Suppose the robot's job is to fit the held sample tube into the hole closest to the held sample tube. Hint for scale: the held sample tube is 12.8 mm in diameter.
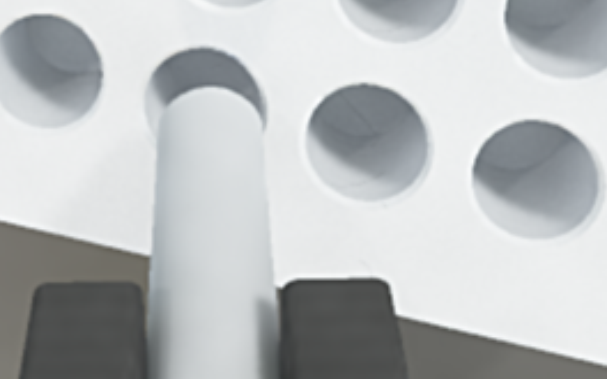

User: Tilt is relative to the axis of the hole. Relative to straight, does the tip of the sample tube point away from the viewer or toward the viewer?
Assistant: toward
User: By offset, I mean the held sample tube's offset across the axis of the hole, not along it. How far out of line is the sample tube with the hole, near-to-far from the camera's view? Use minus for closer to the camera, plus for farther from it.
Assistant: -1.1 mm
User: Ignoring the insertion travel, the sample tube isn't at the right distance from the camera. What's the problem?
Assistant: It's too close to the camera.
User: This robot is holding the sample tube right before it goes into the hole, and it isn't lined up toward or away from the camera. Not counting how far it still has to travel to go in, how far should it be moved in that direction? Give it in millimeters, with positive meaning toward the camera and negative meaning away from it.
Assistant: -1.1 mm
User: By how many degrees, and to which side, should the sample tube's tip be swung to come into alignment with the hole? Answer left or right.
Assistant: 10 degrees, right
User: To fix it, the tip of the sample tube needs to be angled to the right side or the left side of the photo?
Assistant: It needs to be angled to the right side.
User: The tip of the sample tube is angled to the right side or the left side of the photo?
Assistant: It is angled to the left side.
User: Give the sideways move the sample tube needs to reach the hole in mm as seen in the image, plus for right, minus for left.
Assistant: -1.5 mm
